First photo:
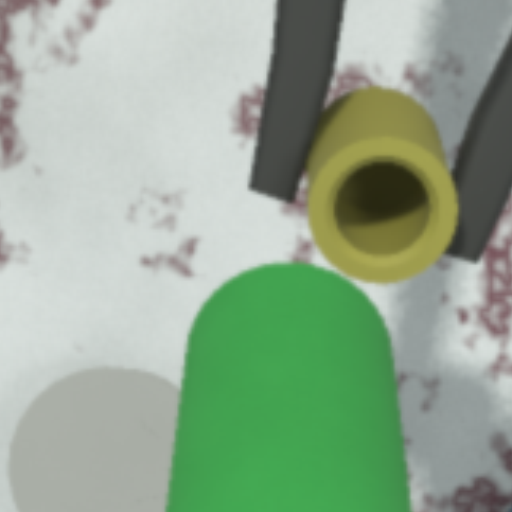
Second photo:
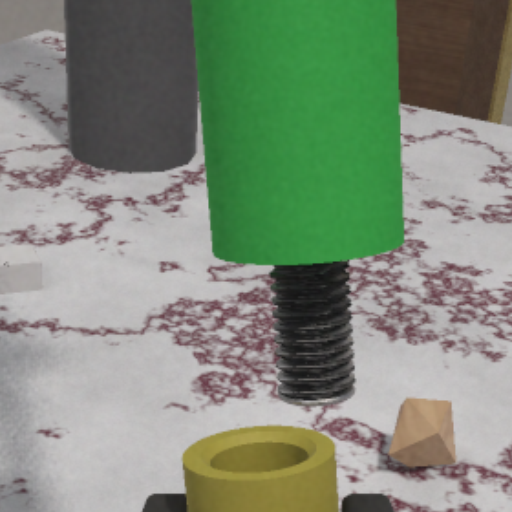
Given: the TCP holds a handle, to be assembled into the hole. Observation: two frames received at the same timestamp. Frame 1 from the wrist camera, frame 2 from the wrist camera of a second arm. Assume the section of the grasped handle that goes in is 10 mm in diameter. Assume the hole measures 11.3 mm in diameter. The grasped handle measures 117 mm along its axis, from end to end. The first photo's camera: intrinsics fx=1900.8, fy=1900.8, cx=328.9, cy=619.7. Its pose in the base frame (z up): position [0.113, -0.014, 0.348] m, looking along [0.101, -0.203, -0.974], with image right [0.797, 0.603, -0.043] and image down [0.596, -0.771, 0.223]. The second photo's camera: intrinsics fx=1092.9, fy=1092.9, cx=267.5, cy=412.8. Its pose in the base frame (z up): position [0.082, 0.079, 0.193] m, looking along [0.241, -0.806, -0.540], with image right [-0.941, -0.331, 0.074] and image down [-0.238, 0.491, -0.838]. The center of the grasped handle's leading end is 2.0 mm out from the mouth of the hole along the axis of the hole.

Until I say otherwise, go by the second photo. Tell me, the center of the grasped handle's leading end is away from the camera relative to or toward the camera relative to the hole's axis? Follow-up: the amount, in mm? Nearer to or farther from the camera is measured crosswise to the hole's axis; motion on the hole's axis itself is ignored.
away, 13.1 mm
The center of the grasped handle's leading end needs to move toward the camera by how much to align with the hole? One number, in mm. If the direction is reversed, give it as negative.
13.1
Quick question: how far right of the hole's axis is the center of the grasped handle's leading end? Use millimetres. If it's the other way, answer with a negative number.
7.4
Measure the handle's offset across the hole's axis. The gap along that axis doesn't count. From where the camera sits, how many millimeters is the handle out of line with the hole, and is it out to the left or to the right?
7.4 mm, to the right
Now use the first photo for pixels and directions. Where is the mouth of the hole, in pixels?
(382, 212)
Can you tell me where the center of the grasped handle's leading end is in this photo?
(289, 303)
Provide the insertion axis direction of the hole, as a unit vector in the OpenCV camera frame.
[-0.02, -0.49, 0.87]
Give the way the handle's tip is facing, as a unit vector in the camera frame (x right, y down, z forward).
[-0.02, -0.49, 0.87]
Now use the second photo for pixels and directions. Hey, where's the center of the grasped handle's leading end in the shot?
(316, 395)
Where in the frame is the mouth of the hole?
(258, 451)
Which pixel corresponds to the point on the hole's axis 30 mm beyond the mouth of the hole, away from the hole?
(236, 183)
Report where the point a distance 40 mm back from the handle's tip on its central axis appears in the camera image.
(296, 57)
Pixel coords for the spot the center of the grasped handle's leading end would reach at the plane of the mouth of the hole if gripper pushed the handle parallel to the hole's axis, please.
(317, 410)
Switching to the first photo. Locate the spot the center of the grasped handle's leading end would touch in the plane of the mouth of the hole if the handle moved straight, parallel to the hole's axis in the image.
(289, 297)
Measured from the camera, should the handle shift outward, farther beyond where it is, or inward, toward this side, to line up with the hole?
Inward
